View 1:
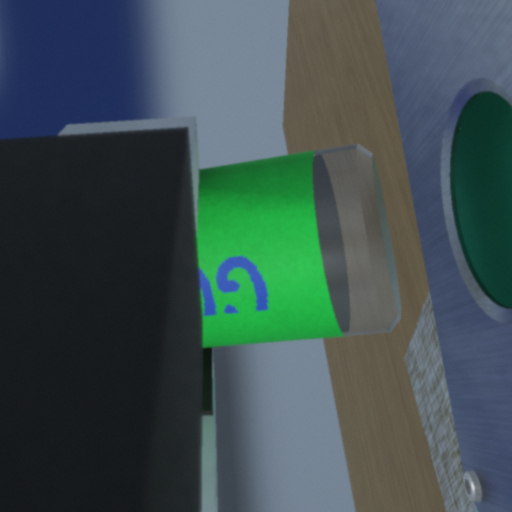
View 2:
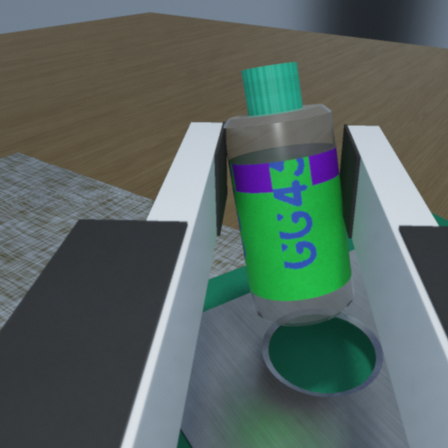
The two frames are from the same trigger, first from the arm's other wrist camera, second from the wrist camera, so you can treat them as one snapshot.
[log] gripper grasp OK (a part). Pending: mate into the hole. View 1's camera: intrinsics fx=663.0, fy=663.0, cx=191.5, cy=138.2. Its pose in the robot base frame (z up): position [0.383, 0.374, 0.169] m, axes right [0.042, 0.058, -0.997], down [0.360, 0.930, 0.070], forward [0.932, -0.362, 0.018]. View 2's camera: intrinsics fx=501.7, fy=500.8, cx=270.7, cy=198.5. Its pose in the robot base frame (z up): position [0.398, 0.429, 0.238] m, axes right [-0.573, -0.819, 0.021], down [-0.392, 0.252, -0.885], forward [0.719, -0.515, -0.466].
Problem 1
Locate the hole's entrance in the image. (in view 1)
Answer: (484, 198)

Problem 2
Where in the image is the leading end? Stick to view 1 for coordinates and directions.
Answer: (386, 234)

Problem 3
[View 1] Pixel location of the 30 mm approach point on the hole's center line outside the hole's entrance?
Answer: (287, 211)

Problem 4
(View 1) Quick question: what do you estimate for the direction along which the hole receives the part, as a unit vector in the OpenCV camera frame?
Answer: [1.00, -0.07, -0.02]

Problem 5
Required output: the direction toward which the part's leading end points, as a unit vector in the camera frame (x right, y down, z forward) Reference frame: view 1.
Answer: [0.94, -0.17, -0.30]

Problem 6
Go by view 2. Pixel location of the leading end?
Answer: (304, 305)

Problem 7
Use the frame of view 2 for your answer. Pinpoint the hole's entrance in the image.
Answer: (322, 348)

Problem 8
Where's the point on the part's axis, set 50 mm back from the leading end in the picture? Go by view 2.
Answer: (279, 138)

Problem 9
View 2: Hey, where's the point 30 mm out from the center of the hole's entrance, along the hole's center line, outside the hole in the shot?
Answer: (329, 267)

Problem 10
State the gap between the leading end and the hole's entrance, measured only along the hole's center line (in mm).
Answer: 14.0 mm

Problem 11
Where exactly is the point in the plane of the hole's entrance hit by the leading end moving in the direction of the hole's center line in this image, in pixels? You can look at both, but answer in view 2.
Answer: (301, 340)

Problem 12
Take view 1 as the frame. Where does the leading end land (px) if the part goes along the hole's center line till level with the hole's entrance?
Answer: (475, 228)

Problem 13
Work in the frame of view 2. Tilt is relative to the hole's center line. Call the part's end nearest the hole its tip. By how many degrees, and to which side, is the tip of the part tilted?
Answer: 12° to the right

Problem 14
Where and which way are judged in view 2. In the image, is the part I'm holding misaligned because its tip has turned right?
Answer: Yes

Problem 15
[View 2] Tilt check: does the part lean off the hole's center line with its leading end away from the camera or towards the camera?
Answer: towards

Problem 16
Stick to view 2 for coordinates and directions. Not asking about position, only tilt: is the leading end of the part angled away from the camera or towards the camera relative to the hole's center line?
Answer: towards

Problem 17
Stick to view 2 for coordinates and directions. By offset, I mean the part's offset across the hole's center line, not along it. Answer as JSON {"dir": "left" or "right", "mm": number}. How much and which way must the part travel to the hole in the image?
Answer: {"dir": "right", "mm": 6.4}

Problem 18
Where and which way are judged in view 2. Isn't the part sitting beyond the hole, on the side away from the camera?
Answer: Yes

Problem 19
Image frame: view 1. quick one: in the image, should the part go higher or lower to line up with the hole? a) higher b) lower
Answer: a

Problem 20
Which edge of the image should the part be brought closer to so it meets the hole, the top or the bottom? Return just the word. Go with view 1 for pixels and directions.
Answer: top
